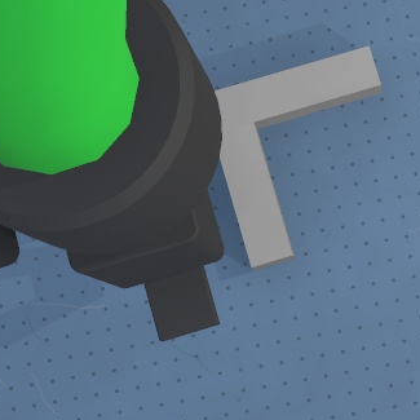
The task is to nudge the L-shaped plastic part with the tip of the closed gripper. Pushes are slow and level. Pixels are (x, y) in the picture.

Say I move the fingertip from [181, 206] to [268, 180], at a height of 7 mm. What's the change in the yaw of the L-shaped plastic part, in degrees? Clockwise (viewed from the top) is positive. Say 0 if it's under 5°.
-8
